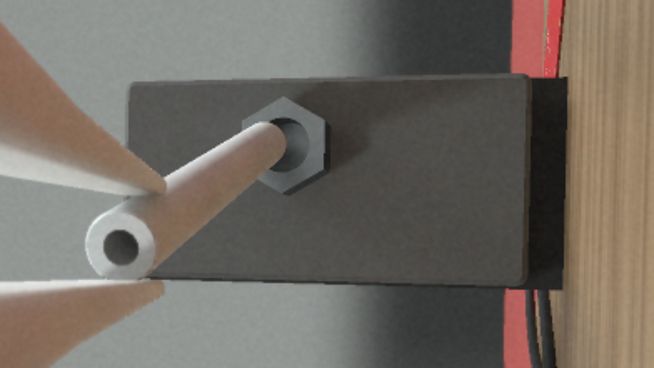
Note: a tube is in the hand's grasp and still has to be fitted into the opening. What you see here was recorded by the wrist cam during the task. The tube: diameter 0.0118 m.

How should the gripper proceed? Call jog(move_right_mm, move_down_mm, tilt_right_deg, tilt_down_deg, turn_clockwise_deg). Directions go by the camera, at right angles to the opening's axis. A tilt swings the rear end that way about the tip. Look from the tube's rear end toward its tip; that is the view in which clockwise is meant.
jog(4.5, 0.1, -1, -14, 0)

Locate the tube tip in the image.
(264, 143)

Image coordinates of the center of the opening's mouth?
(282, 144)

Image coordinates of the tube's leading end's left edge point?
(243, 144)

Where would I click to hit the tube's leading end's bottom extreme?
(265, 165)

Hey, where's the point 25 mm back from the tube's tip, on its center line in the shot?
(246, 156)

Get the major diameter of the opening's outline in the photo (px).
55

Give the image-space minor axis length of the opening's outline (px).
53

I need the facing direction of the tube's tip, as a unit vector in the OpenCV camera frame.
[0.23, -0.24, 0.94]

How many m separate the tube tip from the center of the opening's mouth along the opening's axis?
Can't tell exactly from nearly end-on: probably 0.000 to 0.026 m. A look from the side would settle it.

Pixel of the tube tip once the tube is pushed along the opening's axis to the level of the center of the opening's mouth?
(266, 144)
